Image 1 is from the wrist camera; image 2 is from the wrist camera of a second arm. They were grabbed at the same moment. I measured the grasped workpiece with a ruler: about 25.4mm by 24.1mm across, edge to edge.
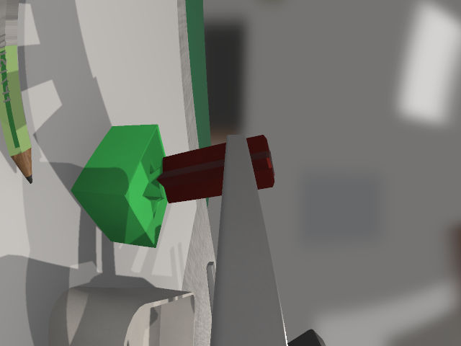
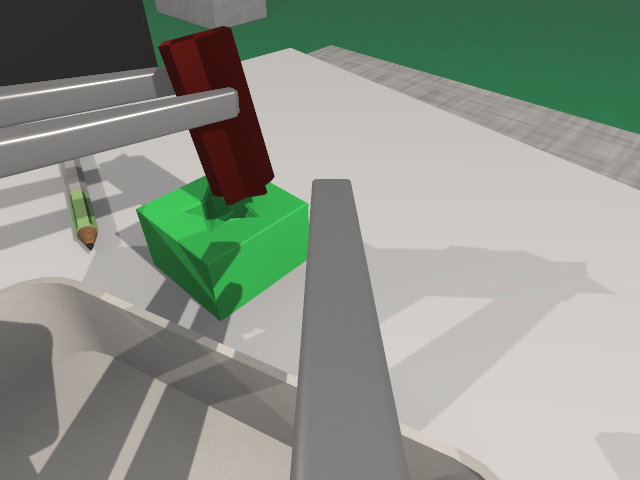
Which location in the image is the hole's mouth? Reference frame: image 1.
(155, 187)
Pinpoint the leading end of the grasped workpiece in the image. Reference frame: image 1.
(167, 180)
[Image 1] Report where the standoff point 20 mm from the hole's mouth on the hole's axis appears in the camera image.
(192, 188)
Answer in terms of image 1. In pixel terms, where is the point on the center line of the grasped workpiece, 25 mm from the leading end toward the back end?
(208, 172)
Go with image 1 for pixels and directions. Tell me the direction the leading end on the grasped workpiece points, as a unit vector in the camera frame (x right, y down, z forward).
[-0.95, 0.18, 0.24]
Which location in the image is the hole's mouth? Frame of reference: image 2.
(222, 205)
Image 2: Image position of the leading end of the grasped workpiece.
(245, 192)
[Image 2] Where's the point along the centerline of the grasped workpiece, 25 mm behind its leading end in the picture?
(225, 130)
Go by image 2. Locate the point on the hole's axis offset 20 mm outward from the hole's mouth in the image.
(214, 160)
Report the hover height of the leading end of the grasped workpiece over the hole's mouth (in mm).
3.8 mm
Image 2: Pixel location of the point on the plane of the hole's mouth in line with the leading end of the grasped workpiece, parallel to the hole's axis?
(246, 200)
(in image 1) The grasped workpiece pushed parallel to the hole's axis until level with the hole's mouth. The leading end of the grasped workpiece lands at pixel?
(161, 180)
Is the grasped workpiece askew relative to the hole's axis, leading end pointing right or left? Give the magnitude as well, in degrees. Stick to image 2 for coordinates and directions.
Right, 10 degrees
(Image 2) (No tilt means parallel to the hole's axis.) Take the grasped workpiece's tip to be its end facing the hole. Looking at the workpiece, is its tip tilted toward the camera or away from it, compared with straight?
toward
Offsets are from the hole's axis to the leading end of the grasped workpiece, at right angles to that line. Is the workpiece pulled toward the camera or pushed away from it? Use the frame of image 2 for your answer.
pushed
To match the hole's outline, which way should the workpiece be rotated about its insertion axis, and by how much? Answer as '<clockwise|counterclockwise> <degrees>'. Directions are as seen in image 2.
counterclockwise 15
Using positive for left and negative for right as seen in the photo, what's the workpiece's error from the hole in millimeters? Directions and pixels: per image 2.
-9.6 mm
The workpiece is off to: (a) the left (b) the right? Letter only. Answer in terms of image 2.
b
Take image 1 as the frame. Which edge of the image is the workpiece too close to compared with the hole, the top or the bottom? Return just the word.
top
